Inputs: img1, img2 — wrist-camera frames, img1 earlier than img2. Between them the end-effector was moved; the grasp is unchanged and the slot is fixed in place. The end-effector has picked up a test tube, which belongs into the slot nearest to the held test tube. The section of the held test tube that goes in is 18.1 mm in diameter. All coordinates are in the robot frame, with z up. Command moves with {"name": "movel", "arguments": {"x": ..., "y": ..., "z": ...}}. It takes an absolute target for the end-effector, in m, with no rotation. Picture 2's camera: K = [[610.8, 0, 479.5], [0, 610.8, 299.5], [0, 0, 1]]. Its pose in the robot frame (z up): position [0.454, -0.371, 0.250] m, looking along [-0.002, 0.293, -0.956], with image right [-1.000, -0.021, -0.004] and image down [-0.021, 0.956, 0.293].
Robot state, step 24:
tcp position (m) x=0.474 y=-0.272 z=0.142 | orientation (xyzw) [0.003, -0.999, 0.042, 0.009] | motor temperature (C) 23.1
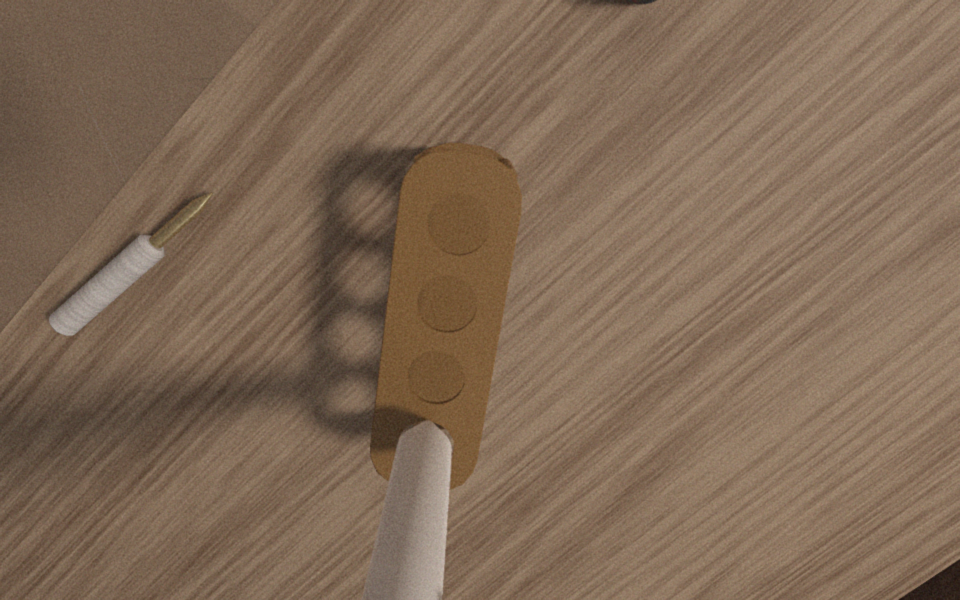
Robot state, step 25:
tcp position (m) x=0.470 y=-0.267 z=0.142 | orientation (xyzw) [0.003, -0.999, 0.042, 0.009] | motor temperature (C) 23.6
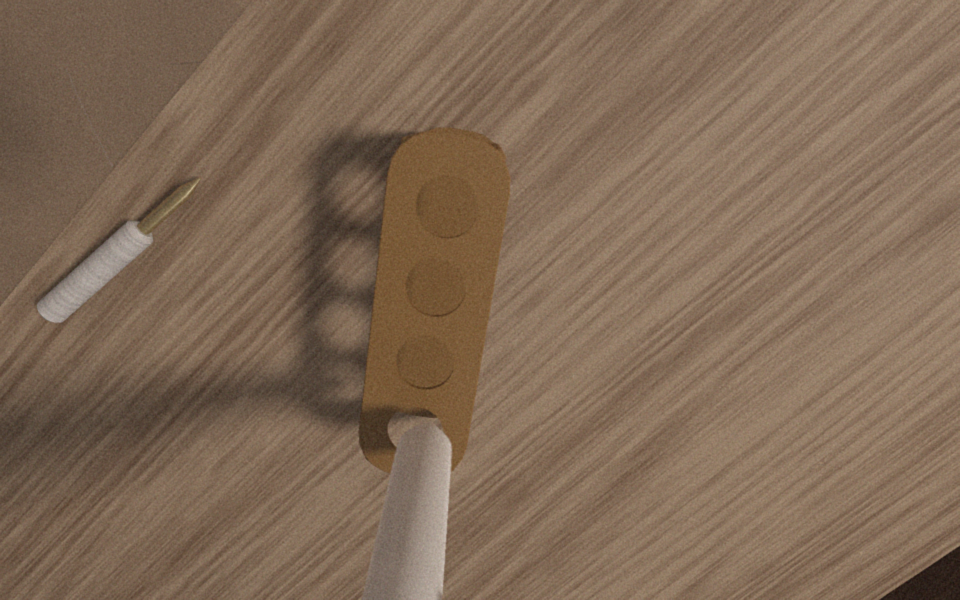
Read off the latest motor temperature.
23.6 C

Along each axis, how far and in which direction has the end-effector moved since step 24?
x=-0.004 y=0.005 z=0.000

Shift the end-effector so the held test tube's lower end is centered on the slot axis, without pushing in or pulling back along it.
{"name": "movel", "arguments": {"x": 0.475, "y": -0.263, "z": 0.142}}

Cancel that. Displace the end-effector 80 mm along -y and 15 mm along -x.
{"name": "movel", "arguments": {"x": 0.455, "y": -0.347, "z": 0.142}}
